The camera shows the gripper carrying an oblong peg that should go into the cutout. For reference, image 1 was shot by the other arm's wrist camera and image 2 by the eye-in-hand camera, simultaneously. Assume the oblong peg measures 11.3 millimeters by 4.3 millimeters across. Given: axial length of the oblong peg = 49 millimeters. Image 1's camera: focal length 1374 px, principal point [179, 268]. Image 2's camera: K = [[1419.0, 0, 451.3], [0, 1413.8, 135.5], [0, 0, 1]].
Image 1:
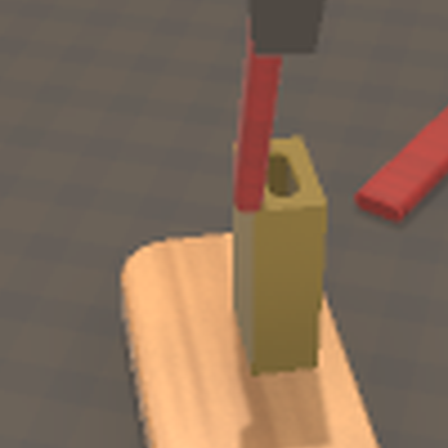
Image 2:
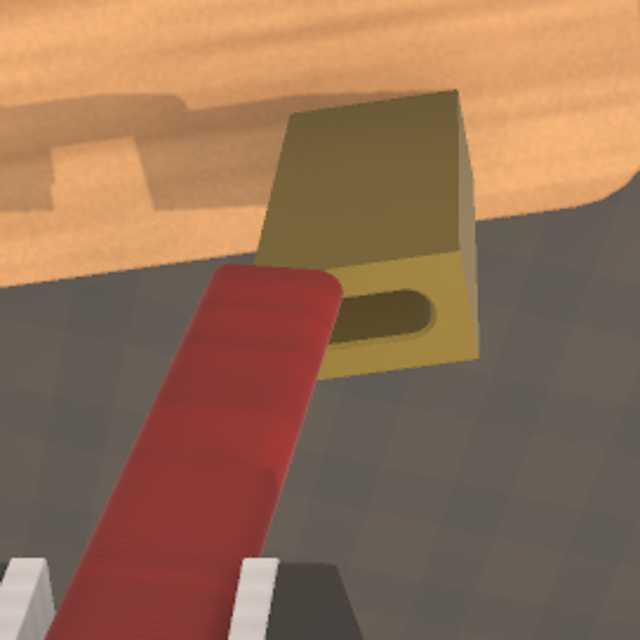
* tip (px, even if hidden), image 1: [247, 189]
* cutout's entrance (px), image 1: [278, 173]
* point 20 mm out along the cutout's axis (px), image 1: [281, 60]
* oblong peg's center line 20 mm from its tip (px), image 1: [260, 84]
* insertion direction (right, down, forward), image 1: [0.02, 0.77, 0.64]
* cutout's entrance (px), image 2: [366, 319]
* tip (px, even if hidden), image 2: [277, 284]
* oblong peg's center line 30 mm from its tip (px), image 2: [173, 553]
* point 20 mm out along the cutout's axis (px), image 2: [351, 469]
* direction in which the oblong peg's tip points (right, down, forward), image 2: [0.12, -0.50, 0.86]
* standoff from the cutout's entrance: 2.2 mm
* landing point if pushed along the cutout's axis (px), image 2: [280, 270]
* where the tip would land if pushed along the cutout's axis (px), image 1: [247, 201]

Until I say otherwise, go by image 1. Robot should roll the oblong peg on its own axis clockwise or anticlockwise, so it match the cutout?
anticlockwise

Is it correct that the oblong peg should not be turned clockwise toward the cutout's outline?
Yes

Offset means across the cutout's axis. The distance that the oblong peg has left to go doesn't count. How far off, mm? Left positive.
4.7 mm

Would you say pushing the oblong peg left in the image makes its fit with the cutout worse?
Yes

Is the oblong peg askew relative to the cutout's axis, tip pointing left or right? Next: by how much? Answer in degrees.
left, 5°

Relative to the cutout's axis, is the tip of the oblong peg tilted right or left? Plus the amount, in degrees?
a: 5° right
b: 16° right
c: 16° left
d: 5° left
d

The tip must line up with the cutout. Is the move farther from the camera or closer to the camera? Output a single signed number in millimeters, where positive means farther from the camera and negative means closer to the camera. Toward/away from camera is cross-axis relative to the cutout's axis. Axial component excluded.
7.4

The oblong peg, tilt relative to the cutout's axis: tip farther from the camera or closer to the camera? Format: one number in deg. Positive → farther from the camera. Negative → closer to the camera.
7

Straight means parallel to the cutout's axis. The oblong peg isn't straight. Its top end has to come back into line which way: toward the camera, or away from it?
away
